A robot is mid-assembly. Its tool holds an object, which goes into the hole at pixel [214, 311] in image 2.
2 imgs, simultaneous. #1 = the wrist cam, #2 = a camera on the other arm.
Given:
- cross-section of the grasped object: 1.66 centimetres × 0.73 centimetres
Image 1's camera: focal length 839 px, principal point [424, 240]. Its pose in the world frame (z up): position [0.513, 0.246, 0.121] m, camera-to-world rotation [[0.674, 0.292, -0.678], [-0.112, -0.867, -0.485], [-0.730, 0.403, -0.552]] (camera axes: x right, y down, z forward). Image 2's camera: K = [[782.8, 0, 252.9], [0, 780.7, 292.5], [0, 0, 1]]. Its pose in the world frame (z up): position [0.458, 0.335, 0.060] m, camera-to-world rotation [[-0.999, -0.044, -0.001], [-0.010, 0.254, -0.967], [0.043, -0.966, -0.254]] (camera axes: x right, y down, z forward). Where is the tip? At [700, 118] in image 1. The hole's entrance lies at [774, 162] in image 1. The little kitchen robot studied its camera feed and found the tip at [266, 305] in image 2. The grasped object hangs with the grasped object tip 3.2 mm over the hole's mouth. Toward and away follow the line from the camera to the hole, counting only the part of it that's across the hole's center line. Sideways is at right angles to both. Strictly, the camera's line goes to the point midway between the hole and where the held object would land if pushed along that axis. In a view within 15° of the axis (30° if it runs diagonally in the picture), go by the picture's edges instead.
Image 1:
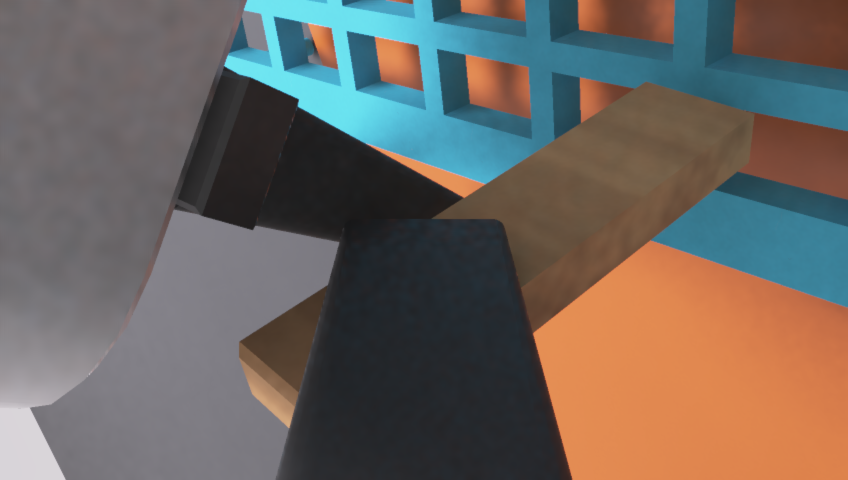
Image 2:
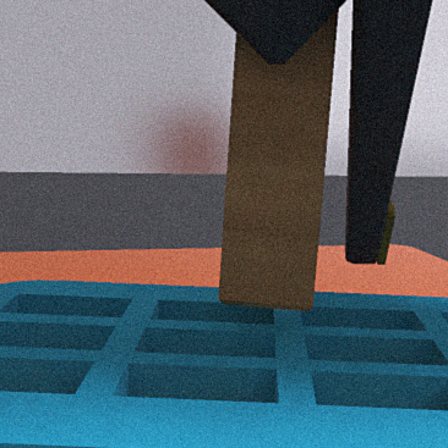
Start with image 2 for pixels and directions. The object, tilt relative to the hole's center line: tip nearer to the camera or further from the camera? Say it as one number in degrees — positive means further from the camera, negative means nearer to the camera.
-5.7

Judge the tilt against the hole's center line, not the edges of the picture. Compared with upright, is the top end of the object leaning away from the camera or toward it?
away

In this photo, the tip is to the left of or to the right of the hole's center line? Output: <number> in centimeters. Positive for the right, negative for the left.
0.95

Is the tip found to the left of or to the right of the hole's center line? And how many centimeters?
0.95 cm right

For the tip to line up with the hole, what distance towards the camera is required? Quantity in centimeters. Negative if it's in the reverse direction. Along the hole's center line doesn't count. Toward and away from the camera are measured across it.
-0.57

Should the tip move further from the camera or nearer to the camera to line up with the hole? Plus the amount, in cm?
0.57 cm further

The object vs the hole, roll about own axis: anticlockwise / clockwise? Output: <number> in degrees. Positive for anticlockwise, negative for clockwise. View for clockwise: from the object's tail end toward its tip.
-4.7

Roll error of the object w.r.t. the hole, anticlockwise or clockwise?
Clockwise

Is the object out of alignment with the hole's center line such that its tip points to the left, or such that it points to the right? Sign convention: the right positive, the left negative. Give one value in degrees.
-1.8

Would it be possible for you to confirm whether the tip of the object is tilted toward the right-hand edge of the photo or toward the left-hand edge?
It is tilted toward the left-hand edge.
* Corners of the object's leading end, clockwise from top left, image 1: [655, 86], [751, 115], [747, 151], [654, 120]
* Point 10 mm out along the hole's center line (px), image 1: [735, 190]
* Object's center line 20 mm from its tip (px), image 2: [275, 192]
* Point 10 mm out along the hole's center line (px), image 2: [215, 259]
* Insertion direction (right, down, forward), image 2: [-0.04, 0.97, 0.25]
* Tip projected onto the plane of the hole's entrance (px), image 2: [265, 322]
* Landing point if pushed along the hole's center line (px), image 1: [712, 110]

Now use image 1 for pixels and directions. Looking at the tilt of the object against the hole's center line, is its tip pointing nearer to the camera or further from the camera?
Nearer

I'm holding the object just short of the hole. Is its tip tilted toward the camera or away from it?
Toward the camera.
